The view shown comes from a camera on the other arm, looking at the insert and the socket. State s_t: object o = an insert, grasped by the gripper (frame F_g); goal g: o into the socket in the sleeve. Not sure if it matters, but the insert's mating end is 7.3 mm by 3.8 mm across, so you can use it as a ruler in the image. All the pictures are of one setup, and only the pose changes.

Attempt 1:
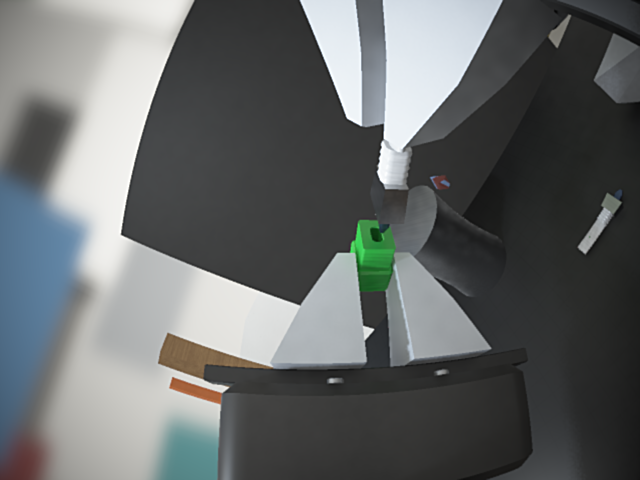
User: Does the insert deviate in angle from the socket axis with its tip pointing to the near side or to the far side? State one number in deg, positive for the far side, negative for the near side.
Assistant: -2
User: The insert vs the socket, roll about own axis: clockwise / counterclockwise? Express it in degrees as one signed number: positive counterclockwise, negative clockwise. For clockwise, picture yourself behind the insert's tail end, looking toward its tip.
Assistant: 0
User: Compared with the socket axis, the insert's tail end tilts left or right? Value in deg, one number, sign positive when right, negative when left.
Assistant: -1
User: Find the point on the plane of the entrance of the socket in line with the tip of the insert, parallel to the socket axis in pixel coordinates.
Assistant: [381, 232]
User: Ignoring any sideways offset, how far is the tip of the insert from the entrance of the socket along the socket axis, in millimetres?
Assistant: 1.2 mm

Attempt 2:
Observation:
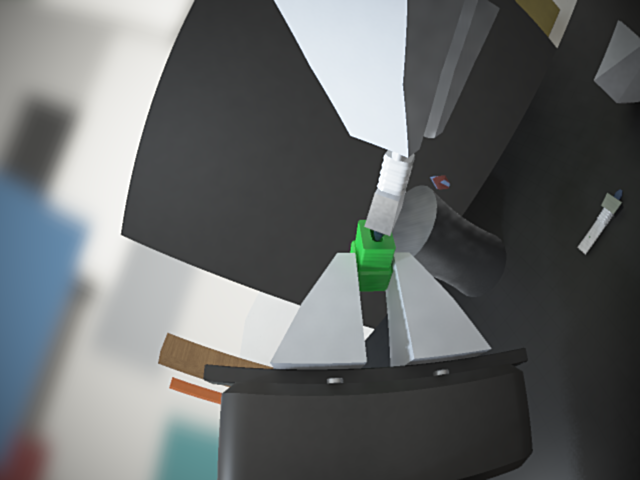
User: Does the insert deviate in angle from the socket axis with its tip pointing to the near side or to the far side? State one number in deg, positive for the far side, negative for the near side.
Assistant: -1
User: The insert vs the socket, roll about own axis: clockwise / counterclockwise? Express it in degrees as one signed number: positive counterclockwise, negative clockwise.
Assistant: -26
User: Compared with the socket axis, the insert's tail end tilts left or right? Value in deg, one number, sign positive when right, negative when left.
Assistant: 3
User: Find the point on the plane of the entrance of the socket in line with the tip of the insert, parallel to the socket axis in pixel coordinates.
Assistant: [378, 238]
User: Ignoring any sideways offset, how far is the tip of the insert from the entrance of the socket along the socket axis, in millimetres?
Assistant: 0.2 mm

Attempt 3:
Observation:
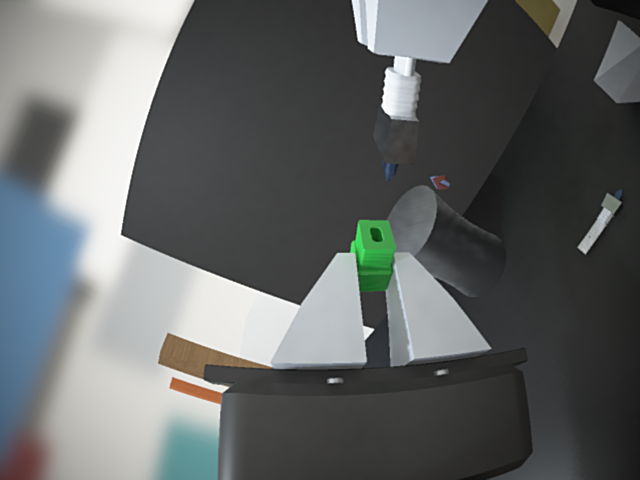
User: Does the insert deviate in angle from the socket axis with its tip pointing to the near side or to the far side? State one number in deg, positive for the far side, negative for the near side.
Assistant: 0
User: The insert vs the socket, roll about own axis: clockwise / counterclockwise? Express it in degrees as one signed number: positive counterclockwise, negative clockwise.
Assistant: 0
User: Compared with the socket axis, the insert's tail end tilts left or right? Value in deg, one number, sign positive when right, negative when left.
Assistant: 0
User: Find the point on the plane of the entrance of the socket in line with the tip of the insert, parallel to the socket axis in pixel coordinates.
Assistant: [376, 234]
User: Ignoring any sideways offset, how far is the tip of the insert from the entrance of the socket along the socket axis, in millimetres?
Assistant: 24.6 mm

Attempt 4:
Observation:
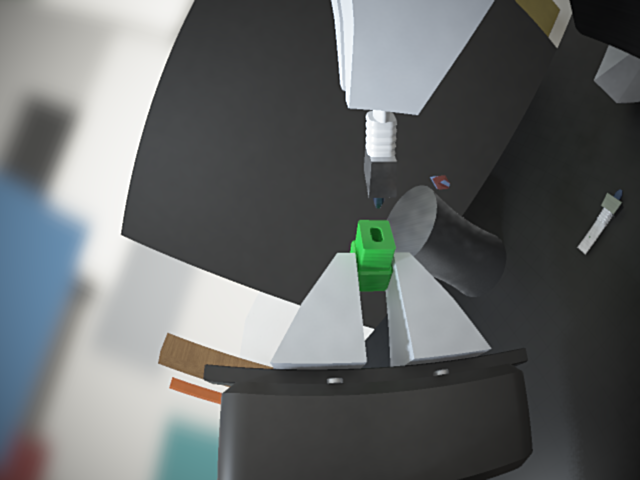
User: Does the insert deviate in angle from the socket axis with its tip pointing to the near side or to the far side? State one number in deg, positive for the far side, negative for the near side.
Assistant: 2
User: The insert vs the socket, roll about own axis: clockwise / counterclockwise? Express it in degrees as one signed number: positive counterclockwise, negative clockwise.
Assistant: -3
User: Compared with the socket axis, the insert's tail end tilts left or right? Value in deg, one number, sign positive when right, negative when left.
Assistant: -5
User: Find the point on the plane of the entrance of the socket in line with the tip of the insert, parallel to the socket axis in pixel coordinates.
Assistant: [374, 225]
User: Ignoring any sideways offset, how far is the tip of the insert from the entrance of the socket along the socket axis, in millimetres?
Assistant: 9.6 mm

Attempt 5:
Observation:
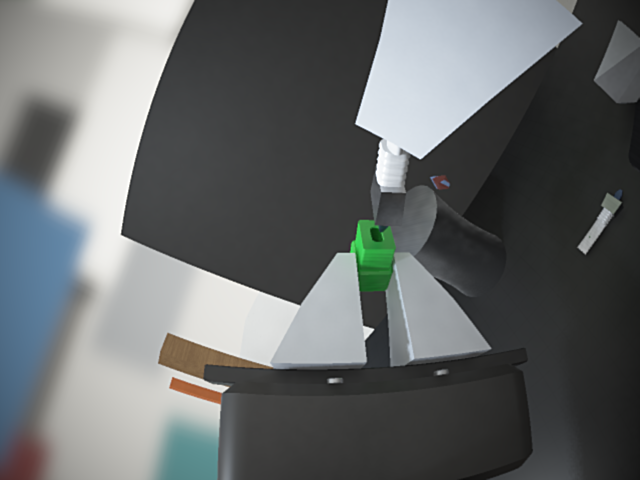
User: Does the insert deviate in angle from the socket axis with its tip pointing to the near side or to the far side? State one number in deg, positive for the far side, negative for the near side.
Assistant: 3
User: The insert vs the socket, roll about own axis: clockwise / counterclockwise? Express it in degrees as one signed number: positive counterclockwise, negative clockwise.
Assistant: -4
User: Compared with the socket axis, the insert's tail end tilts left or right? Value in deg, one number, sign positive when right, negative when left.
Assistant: -1
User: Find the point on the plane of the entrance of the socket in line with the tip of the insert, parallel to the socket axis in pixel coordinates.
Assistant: [380, 234]
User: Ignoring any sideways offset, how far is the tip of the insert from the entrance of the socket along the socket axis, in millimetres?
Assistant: 2.5 mm

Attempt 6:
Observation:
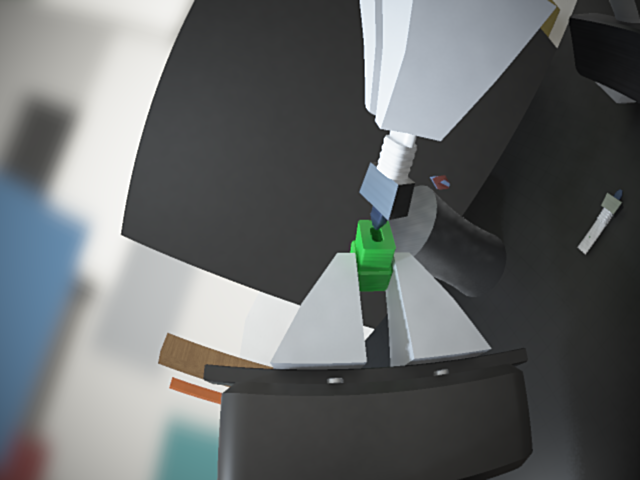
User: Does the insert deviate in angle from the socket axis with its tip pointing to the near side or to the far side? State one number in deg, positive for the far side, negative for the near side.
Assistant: -7
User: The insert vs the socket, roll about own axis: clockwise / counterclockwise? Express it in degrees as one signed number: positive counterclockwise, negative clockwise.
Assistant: 25
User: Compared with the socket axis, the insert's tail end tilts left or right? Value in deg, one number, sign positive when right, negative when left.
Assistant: 5
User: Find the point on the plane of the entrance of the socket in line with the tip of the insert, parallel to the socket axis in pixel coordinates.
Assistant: [374, 231]
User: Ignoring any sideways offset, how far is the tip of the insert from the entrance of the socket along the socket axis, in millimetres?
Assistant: 2.0 mm

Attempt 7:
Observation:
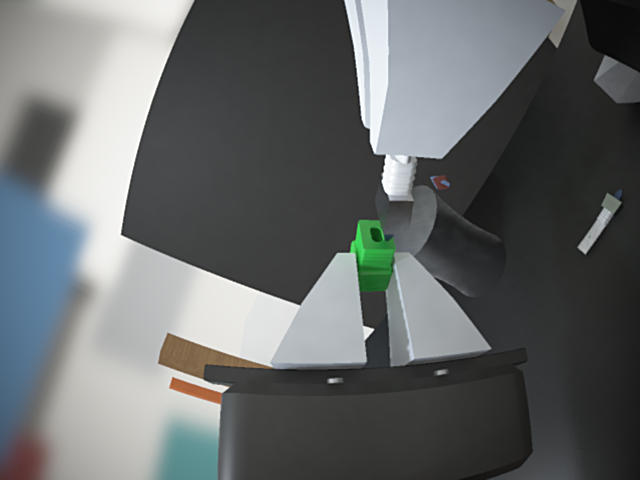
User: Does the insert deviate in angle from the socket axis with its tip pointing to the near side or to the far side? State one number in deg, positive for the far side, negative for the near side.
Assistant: 1
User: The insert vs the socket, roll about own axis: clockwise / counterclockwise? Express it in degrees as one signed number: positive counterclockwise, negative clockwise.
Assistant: 0
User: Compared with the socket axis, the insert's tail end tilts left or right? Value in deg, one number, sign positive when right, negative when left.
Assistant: -1
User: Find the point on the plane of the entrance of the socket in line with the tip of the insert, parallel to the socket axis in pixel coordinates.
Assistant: [386, 238]
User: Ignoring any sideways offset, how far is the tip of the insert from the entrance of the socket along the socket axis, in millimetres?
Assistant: 0.2 mm

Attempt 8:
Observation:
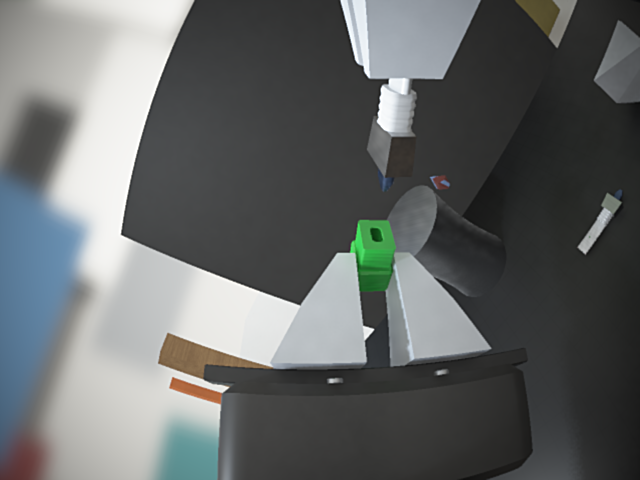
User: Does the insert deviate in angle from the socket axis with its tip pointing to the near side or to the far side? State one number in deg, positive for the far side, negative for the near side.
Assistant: 0
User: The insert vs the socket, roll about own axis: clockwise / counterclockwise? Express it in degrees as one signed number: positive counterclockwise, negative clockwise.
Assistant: 9
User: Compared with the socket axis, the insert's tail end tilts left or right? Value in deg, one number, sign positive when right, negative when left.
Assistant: 0
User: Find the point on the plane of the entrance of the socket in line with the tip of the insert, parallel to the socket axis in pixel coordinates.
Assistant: [375, 230]
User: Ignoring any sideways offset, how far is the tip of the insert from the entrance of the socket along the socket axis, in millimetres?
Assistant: 19.0 mm
